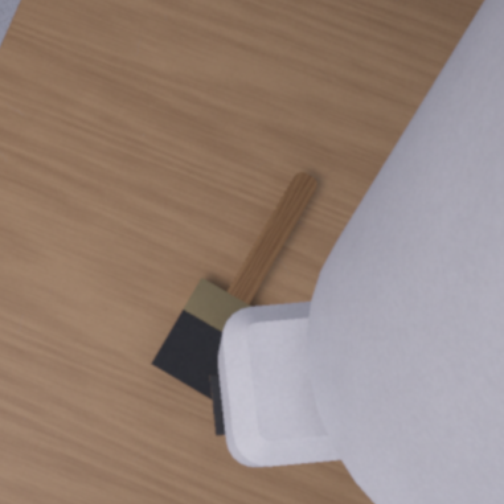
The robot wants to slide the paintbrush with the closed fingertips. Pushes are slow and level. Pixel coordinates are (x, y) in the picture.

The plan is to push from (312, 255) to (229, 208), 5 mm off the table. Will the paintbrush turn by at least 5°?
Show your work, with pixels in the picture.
In the picture, it goes mostly left.
The center of mass is at (233, 305).
The push's line passes above the center of mass.
Pushing left, above the center of mass, turns it counterclockwise.
Answer: Yes
